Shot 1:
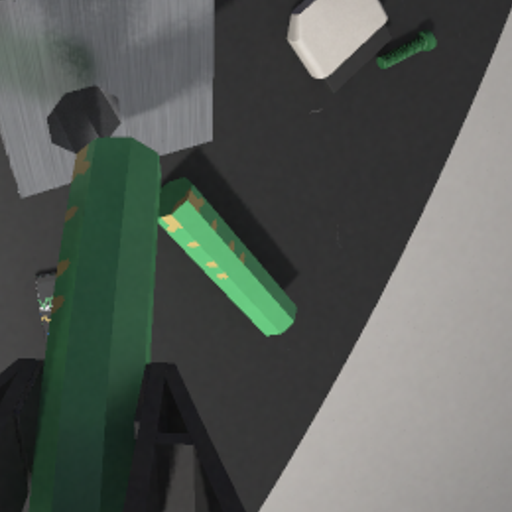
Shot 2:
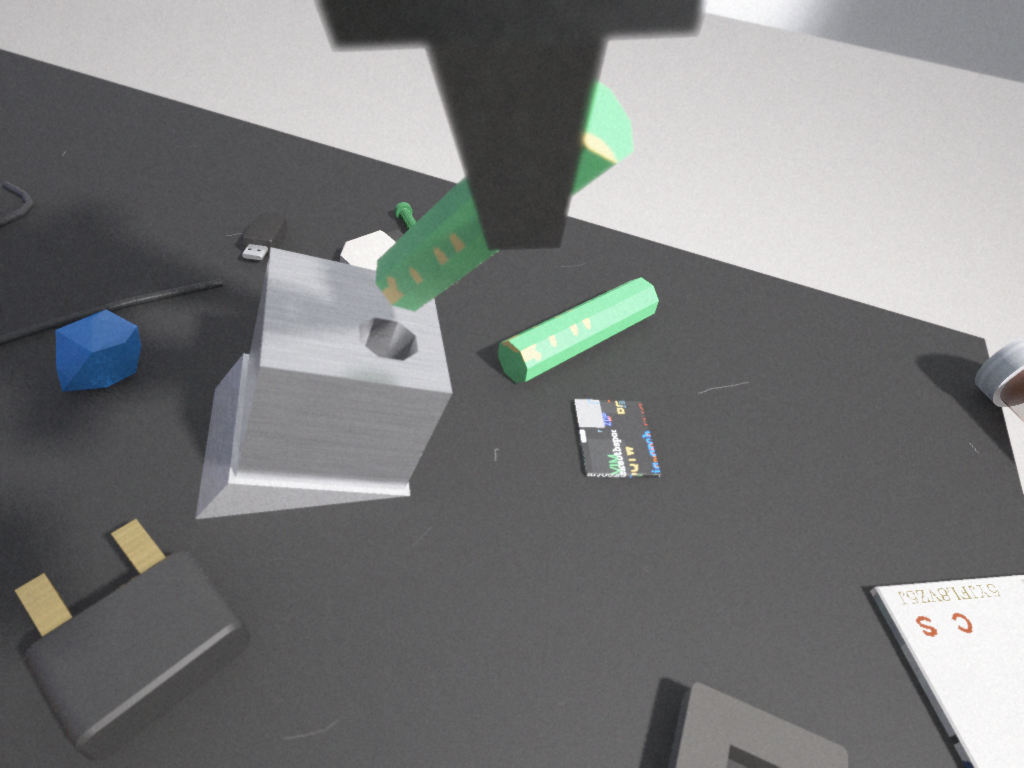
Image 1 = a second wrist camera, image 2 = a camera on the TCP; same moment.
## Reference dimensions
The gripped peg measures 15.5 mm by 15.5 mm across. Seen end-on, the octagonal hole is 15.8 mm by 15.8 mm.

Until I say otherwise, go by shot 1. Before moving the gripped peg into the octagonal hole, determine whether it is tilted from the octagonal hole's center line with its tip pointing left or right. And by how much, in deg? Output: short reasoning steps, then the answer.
Tip at [119, 164]
50 mm back along its center line: [93, 428]
If it were straight, that would be at [240, 376]
The difference has a component of 159.1 px left
At about 6.91 px/mm, that's 159.1 / 6.91 = 23.0 mm
Its back end leans asin(23.0 / 50) = 27° that way, so its tip points right
Final answer: 27° right
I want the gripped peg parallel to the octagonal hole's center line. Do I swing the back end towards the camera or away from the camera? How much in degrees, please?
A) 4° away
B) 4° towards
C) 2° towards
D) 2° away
B
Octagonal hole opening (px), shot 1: [84, 120]
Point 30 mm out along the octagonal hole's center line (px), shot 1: [132, 210]
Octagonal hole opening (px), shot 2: [388, 338]
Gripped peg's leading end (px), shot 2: [404, 280]
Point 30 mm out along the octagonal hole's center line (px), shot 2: [423, 246]
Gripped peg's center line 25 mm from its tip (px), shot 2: [458, 235]
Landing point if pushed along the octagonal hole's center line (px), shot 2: [384, 333]
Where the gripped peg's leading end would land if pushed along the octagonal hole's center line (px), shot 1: [91, 114]
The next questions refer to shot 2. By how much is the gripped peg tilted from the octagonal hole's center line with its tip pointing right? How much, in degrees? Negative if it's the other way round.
-18
